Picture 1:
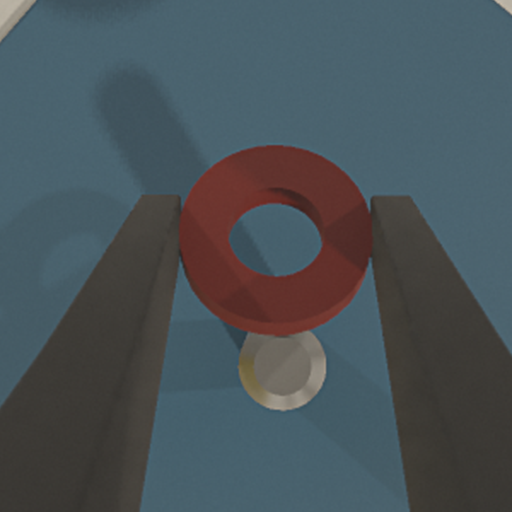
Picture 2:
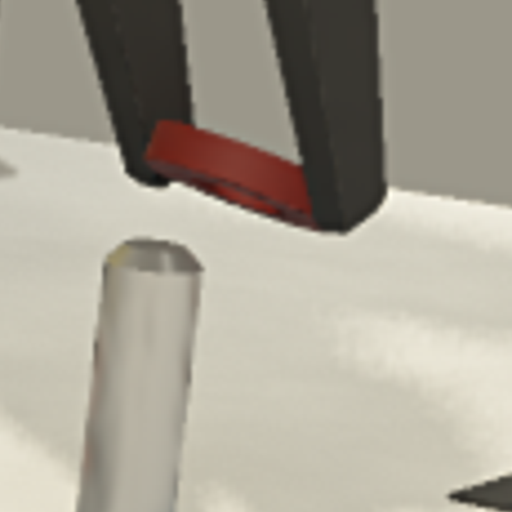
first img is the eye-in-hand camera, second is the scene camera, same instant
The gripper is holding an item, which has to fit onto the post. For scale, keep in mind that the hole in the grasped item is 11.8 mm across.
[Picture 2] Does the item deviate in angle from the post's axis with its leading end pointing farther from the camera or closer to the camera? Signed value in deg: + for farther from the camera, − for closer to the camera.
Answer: -16
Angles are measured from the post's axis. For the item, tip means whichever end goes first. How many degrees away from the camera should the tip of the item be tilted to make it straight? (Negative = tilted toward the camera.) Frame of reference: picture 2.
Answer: 16°
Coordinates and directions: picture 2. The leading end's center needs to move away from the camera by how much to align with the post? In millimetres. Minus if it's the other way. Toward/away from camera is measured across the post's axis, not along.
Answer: -12.5
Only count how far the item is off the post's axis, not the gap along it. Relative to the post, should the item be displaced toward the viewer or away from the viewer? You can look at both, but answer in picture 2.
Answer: Toward the viewer
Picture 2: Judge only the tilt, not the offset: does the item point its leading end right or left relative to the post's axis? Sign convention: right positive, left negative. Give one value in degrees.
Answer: -14
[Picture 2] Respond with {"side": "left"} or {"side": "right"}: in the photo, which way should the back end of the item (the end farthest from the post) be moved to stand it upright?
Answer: {"side": "left"}
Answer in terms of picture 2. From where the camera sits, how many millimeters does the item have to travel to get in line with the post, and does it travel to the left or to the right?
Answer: 8.8 mm, to the left
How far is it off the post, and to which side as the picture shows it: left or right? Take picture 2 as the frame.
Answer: 8.8 mm to the right
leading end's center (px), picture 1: (274, 246)
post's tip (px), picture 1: (282, 366)
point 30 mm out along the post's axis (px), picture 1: (286, 383)
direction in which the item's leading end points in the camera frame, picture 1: [-0.02, 0.44, 0.90]
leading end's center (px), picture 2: (238, 197)
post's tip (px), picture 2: (156, 245)
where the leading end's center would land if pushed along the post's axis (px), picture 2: (234, 234)
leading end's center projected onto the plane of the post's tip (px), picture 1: (274, 247)
